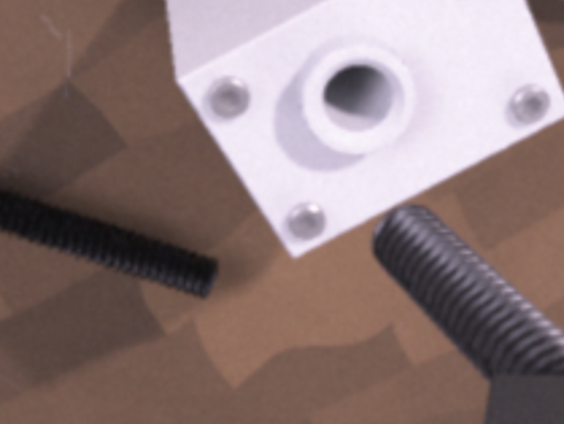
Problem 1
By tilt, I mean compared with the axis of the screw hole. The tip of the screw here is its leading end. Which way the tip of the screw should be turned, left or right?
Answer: It should be turned to the right.
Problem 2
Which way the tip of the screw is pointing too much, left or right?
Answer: It points too much to the left.
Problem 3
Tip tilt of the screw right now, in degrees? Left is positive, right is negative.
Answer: +14°
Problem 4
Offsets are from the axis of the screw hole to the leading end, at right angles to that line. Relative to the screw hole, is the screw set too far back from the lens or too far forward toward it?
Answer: Too far back from the lens, 4.5 mm.
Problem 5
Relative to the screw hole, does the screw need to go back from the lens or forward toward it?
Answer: Forward toward the lens, 4.5 mm.
